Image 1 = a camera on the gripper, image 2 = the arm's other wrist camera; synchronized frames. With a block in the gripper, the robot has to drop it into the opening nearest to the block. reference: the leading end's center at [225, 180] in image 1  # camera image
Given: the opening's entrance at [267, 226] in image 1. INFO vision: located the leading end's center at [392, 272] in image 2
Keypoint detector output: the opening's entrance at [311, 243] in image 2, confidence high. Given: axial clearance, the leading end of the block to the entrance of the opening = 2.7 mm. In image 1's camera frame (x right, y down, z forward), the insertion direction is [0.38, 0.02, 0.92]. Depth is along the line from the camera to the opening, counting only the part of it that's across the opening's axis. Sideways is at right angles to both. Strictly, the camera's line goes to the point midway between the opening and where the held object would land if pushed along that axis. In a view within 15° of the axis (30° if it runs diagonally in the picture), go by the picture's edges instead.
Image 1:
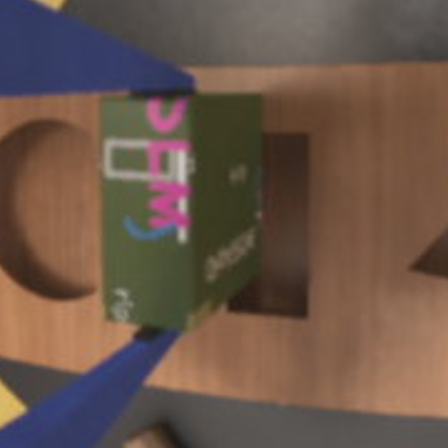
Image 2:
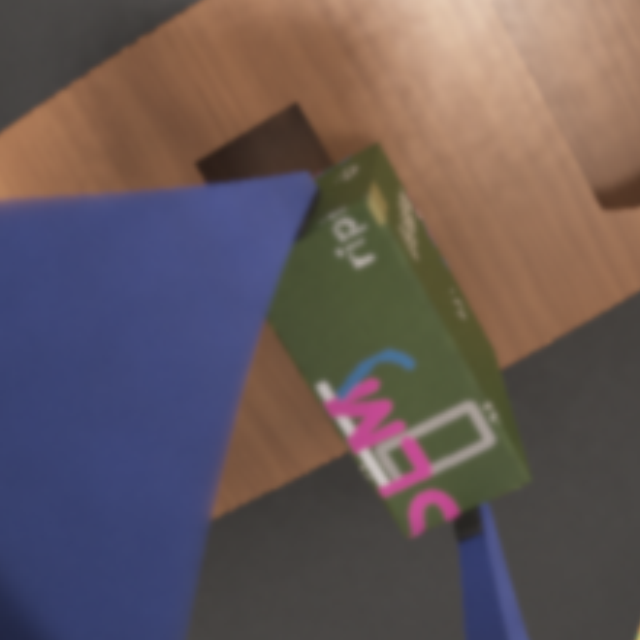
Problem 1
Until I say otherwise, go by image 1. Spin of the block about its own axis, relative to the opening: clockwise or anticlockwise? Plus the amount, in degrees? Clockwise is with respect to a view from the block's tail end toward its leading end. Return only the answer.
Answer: Clockwise, 1°
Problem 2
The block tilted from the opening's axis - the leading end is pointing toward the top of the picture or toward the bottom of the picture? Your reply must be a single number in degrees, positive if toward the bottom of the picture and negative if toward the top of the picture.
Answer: -2
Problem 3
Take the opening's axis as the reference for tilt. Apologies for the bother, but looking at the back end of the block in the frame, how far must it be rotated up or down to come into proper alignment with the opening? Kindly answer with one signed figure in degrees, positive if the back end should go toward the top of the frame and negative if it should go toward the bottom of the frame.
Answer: +2°
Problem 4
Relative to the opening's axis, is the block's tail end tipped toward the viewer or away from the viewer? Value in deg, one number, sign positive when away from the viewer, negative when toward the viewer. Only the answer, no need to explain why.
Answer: -1
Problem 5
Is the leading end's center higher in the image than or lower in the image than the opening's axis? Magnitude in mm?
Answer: Higher, 16.8 mm
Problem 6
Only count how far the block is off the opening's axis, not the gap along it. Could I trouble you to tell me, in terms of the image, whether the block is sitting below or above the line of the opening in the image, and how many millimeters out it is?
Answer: Above, 16.8 mm
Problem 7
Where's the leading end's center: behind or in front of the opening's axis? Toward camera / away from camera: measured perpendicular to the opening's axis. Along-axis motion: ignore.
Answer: Behind
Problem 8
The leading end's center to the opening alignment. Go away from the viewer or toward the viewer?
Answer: Toward
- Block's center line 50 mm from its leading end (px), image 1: [156, 210]
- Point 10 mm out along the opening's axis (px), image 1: [256, 232]
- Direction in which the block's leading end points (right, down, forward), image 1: [0.35, 0.00, 0.94]
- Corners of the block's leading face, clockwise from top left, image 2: [290, 193], [377, 146], [488, 346], [405, 388]
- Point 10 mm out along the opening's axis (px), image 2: [309, 255]
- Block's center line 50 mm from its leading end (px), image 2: [390, 364]
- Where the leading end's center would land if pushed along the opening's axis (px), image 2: [391, 268]
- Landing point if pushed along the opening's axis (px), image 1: [228, 179]
